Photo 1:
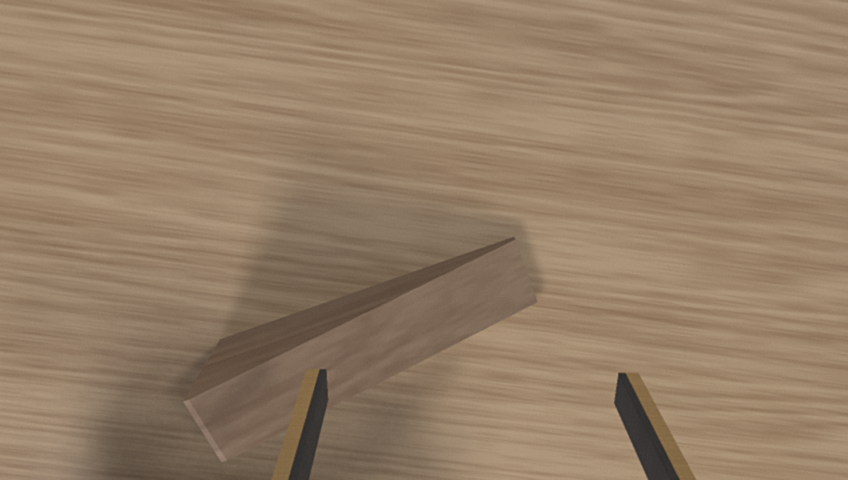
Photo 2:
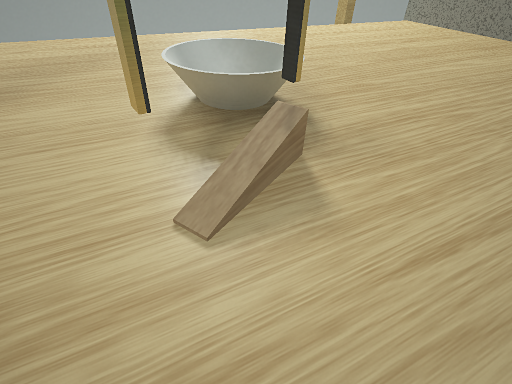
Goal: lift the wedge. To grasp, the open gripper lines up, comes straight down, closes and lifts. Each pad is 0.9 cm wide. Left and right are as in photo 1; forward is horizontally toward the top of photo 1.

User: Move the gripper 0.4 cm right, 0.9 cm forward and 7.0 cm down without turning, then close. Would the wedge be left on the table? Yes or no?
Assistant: Yes

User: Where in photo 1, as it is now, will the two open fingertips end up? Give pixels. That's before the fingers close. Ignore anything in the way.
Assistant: (369, 241) and (575, 243)

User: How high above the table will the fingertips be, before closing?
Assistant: 0.6 cm
